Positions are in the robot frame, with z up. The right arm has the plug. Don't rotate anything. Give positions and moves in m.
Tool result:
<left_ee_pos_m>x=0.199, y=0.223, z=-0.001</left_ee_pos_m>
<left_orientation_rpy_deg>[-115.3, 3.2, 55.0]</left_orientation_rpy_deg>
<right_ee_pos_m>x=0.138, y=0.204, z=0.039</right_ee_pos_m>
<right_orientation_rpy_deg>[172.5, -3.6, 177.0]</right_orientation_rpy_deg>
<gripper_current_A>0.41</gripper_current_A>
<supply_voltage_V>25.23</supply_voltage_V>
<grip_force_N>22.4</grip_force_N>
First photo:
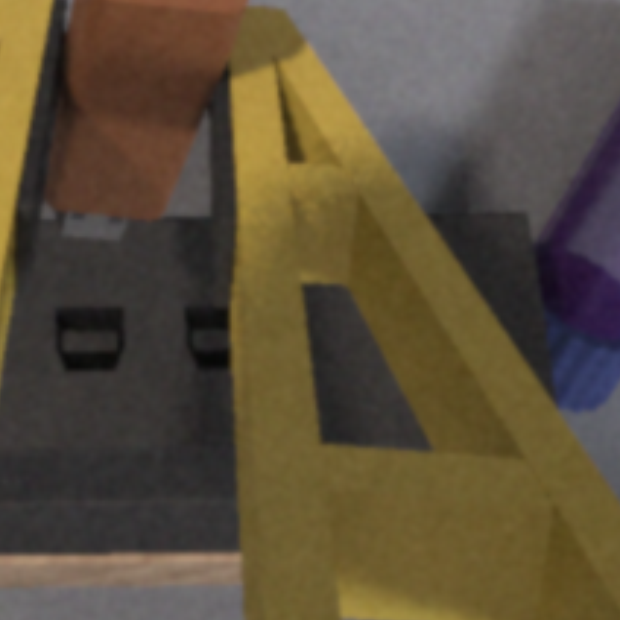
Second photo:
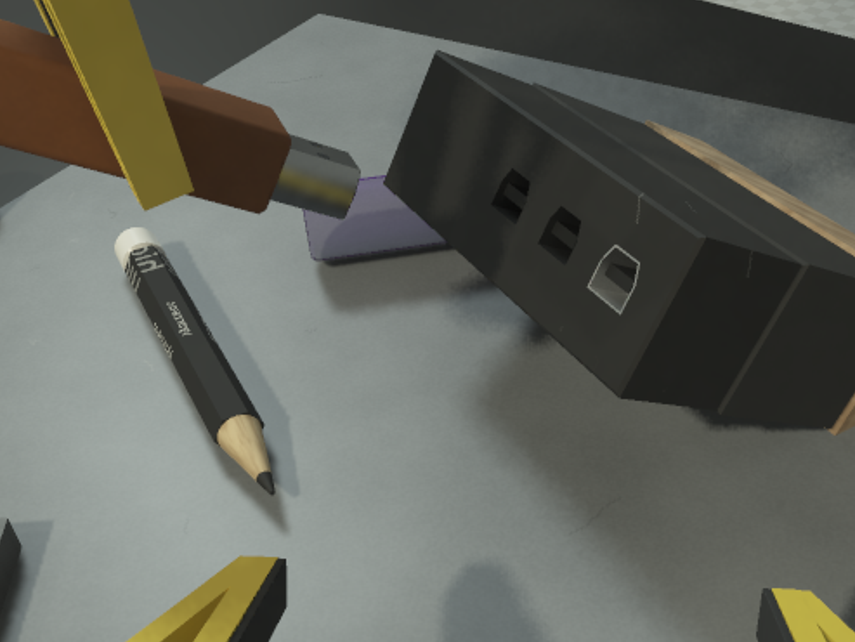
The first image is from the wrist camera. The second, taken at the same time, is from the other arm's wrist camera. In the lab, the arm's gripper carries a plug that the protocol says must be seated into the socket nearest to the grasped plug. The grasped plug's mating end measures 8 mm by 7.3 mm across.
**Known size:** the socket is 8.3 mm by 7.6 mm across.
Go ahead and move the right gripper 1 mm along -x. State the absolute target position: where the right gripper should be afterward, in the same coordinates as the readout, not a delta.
x=0.137, y=0.204, z=0.039
